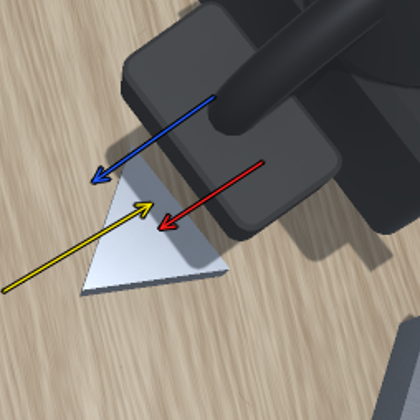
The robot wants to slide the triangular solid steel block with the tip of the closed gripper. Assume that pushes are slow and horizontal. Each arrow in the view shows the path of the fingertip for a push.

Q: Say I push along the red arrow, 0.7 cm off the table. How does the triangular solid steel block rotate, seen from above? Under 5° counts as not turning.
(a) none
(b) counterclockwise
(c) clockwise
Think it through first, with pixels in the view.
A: The push goes from [262, 162] to [160, 228].
In the view, it goes mostly left.
The center of mass is at [145, 237].
The push's line passes through the center of mass.
Pushing left, through the center of mass, slides it with almost no turn.
Answer: a
